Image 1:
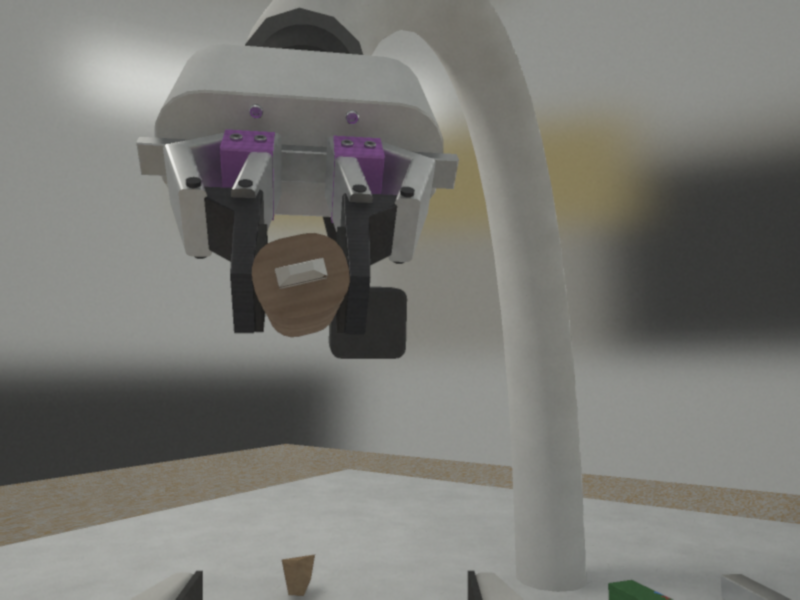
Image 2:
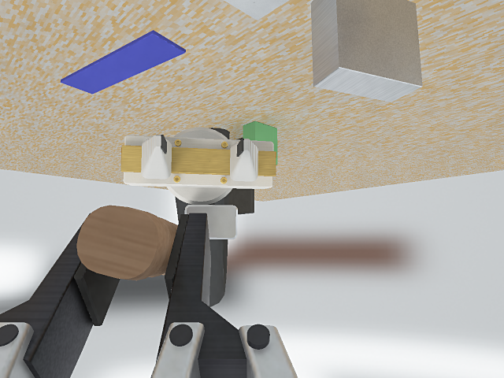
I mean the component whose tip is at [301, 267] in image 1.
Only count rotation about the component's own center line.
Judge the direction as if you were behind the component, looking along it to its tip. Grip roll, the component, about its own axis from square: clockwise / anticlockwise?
clockwise
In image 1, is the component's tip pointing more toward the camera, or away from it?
toward
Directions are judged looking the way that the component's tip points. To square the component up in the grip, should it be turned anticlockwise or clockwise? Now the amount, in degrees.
14 degrees anticlockwise
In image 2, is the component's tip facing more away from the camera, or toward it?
away
